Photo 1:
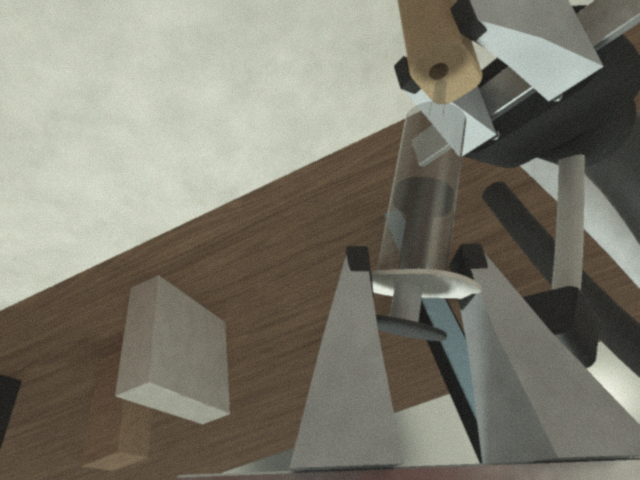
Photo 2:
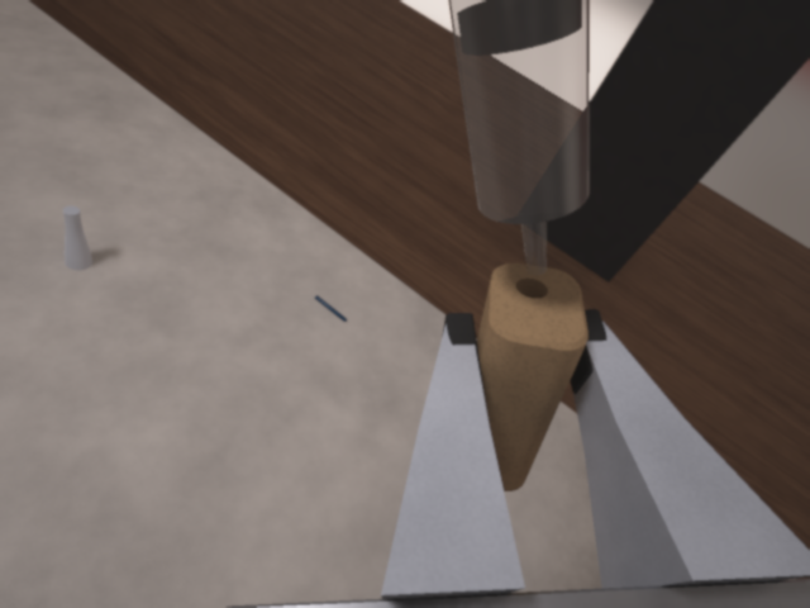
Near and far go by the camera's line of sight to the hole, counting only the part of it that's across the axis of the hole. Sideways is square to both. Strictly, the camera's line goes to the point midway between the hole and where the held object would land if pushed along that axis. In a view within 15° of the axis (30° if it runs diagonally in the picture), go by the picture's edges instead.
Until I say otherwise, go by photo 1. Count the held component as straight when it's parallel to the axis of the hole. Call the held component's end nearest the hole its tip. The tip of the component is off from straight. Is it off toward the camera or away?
toward
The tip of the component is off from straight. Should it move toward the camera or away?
away
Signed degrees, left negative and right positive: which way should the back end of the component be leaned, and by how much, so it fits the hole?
+16°
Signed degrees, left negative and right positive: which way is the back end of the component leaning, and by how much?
-16°
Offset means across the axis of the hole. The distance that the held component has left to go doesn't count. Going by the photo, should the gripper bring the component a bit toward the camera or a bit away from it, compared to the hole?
A bit toward the camera, 1 mm.
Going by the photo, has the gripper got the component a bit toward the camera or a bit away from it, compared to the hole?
A bit away from the camera, 1 mm.
